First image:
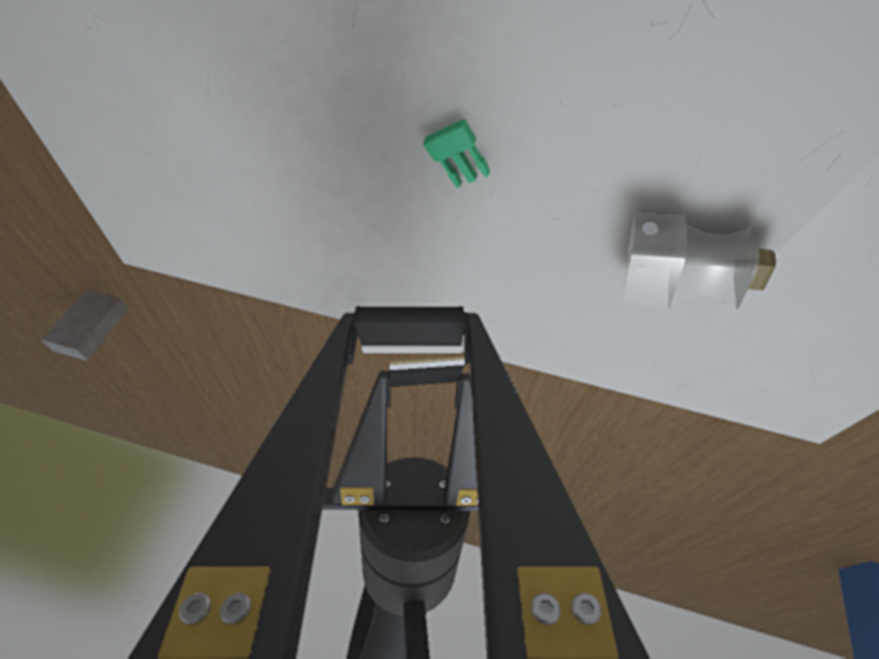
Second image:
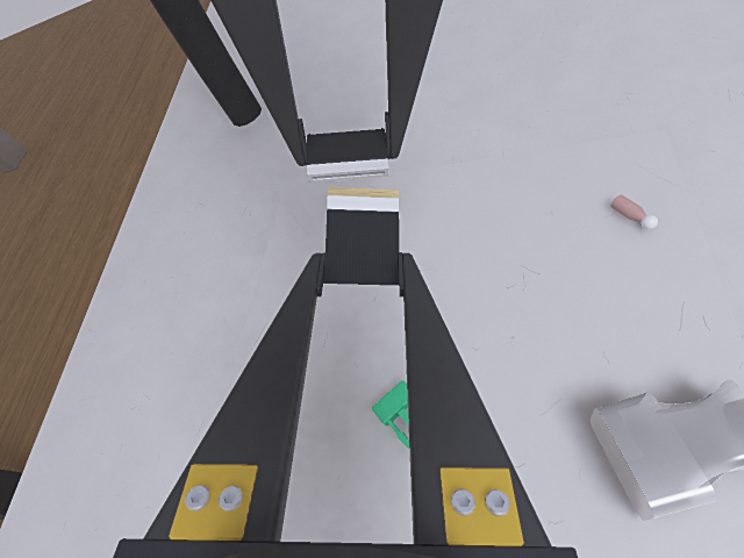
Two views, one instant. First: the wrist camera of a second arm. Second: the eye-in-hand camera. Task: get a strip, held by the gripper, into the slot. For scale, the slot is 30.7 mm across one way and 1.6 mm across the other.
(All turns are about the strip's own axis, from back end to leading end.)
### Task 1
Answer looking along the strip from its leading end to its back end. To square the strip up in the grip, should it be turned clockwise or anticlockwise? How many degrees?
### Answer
clockwise, 6°

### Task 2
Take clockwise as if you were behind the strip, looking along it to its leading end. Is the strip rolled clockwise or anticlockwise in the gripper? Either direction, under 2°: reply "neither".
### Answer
clockwise

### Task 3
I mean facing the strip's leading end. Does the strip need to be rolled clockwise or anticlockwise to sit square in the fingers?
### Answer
clockwise
